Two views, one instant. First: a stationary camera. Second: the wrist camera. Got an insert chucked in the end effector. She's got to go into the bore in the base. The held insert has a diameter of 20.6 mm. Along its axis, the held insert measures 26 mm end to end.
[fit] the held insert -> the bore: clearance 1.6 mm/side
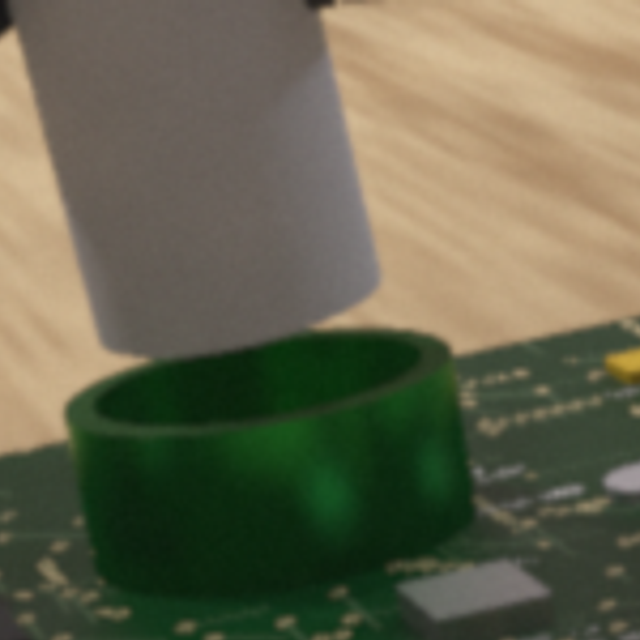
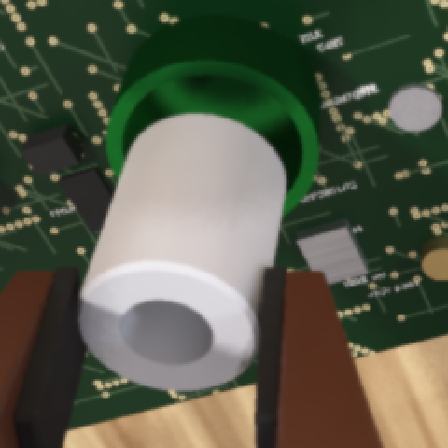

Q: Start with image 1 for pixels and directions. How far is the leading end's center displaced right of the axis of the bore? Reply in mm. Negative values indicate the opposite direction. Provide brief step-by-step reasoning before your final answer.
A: Leading end at (240, 307), bore at (258, 379)
Gap along the axis ≈ 5.3 mm
Pushed straight in, it lands at (253, 380)
Its miss has a component of 4.4 px left
Scale that way ≈ 14.08 px/mm
Offset = 4.4 / 14.08 = 0.3 mm
=> -0.3
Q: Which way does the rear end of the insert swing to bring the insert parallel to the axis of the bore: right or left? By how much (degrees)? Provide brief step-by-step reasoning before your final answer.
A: Leading end at (240, 307)
20 mm back along its center line: (170, 28)
If it were straight, that would be at (188, 22)
The difference has a component of 18.6 px left
At about 14.63 px/mm, that's 18.6 / 14.63 = 1.3 mm
Its rear end leans asin(1.3 / 20) = 4° that way, so its leading end points right
=> right, 4°
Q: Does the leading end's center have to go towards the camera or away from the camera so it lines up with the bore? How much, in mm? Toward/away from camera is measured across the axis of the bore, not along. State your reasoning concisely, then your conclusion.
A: Image 1: leading end at (240, 307), bore at (258, 379)
Image 2: leading end at (206, 177), bore at (212, 151)
Let g be the gap along the axis, d the offset away from image 1's camera, and s the offset to the right in image 1
s ≈ -0.3 mm
In image 1 it looks 5.1 mm out along the axis: 0.97 g + 0.23 d = 5.1
In image 2 it looks 3.5 mm out along the axis: 0.6 g - 0.75 d - 0.28 s = 3.5
Solving: g = 5.3 mm, d = -0.3 mm
=> away, 0.3 mm
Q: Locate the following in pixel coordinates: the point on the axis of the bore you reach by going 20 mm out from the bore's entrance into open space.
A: (207, 98)
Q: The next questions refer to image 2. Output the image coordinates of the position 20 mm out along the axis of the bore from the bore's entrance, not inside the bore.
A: (194, 251)
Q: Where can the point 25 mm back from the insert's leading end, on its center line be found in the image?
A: (168, 324)
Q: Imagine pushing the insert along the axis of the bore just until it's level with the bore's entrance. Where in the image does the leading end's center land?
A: (210, 153)
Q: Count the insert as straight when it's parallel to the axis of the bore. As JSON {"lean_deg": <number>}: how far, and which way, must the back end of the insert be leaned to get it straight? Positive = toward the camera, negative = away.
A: {"lean_deg": 4}
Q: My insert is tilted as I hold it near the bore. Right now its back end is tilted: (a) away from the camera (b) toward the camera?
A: a
